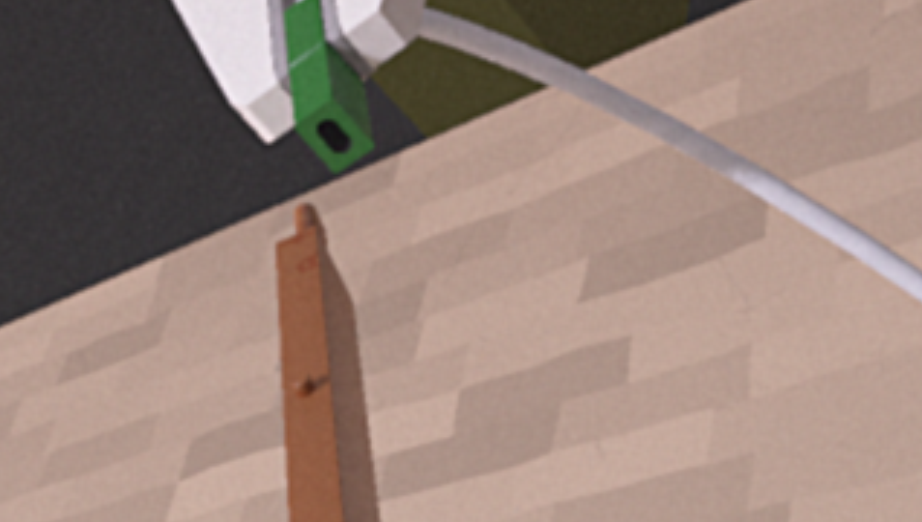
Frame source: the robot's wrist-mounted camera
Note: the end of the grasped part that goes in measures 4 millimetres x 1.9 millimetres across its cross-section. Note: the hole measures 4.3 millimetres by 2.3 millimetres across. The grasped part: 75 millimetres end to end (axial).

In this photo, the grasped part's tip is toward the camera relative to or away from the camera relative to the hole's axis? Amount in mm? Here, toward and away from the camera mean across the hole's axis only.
3 mm toward
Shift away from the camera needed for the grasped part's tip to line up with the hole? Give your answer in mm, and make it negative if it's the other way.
3
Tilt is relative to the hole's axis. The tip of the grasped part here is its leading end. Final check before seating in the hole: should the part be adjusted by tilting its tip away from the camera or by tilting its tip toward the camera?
It should be adjusted by tilting its tip 8° toward the camera.
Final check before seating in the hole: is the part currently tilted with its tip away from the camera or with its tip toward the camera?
It is tilted with its tip 8° away from the camera.
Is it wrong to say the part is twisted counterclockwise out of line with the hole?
Yes
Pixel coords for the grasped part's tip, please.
[310, 221]
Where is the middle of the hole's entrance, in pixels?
[334, 136]
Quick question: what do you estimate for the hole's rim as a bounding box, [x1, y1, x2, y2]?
[315, 118, 352, 154]
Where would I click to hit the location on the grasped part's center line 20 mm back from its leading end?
[319, 331]
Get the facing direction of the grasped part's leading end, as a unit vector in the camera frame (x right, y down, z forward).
[-0.03, -0.54, 0.84]
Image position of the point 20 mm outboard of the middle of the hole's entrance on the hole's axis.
[349, 253]
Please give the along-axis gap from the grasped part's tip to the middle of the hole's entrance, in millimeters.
18
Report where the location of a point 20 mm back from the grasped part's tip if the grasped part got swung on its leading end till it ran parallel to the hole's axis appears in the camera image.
[324, 360]
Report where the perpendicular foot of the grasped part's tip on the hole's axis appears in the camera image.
[347, 243]
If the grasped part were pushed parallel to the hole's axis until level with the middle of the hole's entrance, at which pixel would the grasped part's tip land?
[299, 115]
